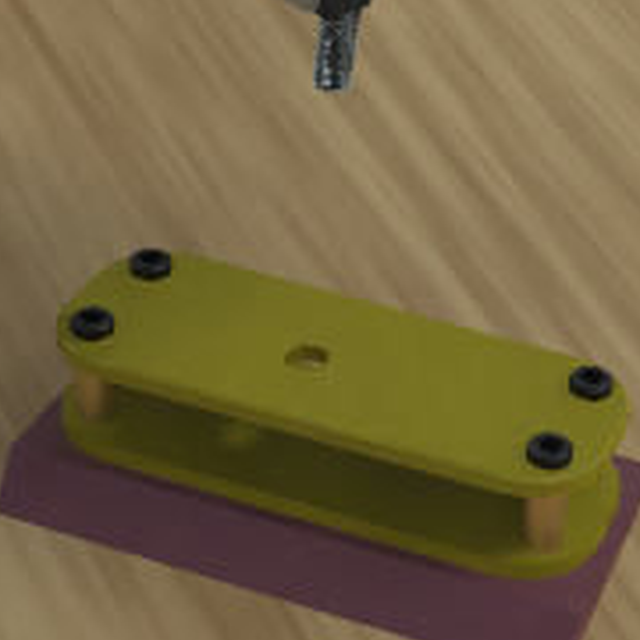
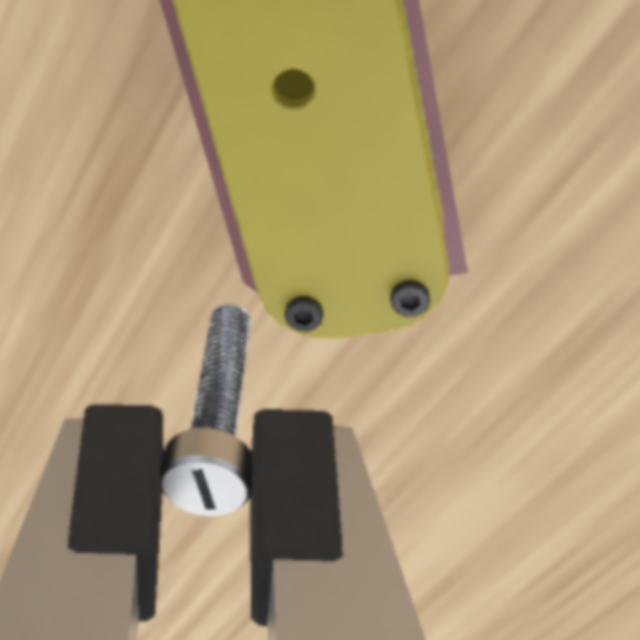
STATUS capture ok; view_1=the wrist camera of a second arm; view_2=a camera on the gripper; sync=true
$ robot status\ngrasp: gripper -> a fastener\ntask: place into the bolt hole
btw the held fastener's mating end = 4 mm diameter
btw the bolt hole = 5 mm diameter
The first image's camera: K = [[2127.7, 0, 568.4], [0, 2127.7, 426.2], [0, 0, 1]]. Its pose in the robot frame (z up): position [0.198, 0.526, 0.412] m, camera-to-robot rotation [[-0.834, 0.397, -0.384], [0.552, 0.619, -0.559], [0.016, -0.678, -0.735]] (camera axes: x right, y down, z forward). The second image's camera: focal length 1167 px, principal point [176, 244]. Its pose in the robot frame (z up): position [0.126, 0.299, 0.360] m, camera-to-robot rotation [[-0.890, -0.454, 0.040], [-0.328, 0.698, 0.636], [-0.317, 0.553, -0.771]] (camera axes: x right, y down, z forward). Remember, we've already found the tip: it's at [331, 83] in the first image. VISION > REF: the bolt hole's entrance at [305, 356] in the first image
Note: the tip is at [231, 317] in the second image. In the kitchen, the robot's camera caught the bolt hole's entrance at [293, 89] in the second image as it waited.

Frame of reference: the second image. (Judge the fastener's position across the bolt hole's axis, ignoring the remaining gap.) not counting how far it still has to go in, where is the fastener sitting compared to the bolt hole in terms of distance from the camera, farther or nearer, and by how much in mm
farther, 6.3 mm

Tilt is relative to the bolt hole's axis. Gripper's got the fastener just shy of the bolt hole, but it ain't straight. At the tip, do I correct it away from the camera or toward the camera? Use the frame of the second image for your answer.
Away

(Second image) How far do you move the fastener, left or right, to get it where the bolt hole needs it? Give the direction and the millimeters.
2.9 mm right

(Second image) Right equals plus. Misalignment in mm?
-2.9 mm
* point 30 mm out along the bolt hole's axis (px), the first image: [307, 123]
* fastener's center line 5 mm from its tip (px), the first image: [337, 41]
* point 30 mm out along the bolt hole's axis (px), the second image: [276, 220]
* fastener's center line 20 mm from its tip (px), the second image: [204, 489]
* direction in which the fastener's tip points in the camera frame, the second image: [0.14, -0.65, 0.75]
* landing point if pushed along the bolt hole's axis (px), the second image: [261, 132]
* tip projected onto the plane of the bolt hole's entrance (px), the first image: [326, 390]

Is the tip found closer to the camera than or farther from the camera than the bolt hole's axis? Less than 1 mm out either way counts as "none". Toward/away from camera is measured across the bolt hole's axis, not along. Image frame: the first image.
closer

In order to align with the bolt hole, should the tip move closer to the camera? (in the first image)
no
